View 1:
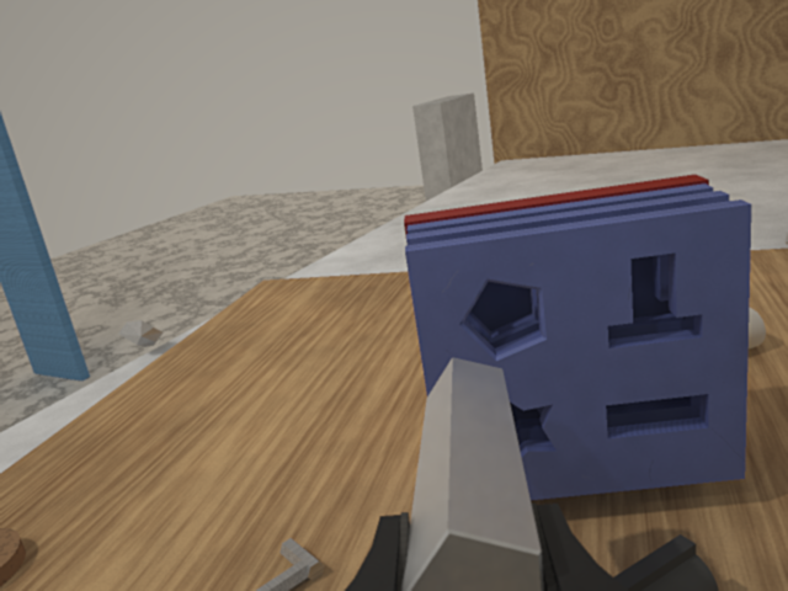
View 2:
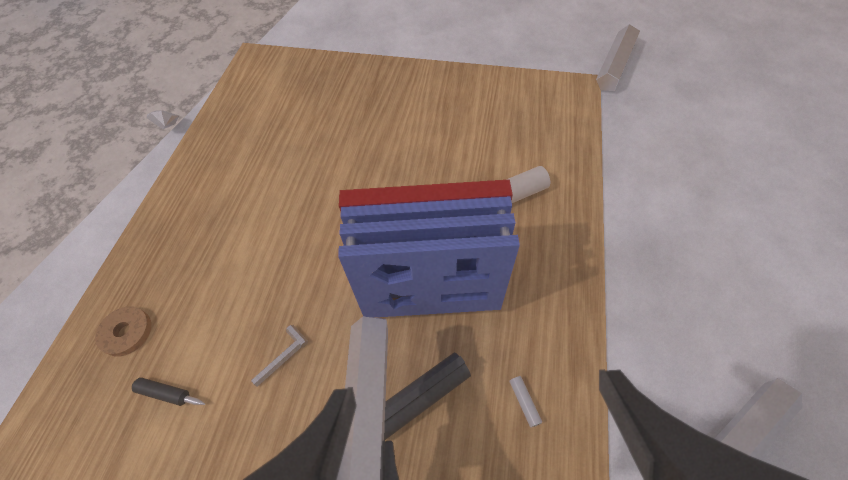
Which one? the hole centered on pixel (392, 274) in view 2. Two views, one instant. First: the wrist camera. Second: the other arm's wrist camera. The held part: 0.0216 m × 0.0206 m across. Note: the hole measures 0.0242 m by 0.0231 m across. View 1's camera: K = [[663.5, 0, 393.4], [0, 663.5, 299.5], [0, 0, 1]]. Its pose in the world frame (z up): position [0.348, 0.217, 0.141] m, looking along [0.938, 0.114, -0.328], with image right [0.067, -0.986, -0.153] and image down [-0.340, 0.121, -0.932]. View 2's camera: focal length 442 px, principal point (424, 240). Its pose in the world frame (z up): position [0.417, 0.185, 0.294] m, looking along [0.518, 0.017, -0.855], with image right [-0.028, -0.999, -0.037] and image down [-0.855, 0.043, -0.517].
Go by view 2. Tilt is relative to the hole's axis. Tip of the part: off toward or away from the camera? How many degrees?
Away, 8°

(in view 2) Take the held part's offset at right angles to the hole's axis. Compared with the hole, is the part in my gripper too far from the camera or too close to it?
It's too far from the camera.

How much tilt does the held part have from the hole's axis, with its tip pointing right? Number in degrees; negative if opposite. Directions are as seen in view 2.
3

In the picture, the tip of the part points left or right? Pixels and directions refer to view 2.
right

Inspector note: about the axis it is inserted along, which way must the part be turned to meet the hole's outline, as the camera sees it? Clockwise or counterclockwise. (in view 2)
counterclockwise

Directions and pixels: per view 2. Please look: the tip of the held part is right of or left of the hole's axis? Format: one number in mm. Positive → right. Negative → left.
-12

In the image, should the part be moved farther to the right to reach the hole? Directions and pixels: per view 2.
Yes

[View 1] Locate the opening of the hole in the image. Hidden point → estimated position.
(506, 319)

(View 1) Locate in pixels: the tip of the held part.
(469, 394)

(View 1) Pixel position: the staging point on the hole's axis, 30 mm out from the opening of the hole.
(519, 362)

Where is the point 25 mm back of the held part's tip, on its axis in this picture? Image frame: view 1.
(471, 432)

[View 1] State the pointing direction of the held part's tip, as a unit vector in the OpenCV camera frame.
[0.09, -0.20, 0.97]

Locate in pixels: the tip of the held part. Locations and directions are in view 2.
(371, 325)

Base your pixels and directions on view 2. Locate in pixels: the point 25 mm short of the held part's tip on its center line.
(368, 367)

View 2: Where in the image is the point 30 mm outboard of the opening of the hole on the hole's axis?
(393, 323)

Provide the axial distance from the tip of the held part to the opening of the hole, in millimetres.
26

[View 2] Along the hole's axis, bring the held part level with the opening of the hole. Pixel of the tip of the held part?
(371, 283)

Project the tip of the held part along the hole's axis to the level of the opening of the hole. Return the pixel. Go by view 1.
(463, 353)

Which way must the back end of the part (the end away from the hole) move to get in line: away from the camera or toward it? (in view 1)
Away from the camera

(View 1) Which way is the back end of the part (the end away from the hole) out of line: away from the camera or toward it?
Toward it

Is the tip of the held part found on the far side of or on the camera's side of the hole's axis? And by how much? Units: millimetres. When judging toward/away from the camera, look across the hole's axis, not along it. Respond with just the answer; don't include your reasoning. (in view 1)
8 mm to the far side

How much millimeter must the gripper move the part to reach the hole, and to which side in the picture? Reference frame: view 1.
14 mm to the right

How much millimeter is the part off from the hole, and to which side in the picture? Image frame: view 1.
14 mm to the left
